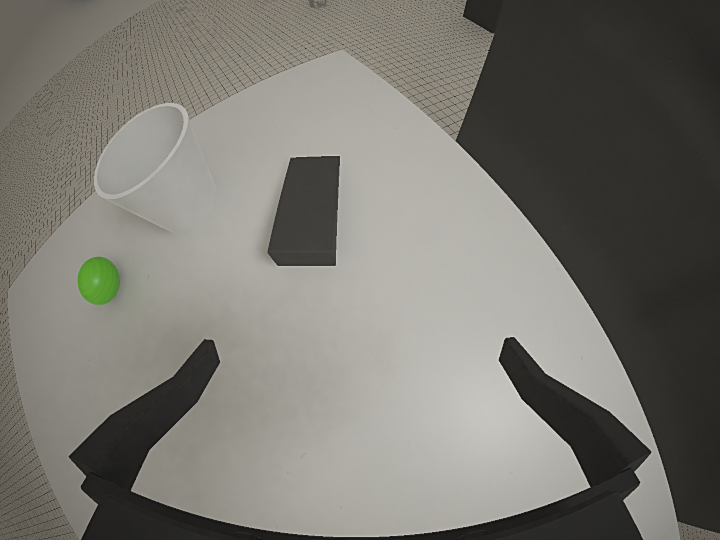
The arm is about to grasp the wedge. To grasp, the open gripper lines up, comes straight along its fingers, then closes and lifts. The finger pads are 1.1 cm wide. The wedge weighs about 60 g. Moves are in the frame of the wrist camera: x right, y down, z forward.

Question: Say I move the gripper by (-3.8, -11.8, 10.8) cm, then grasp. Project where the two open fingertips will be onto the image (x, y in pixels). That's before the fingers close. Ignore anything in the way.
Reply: (243, 156) and (379, 149)

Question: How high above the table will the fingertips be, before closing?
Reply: 3.7 cm

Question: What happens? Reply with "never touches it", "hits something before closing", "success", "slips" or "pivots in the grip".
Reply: never touches it
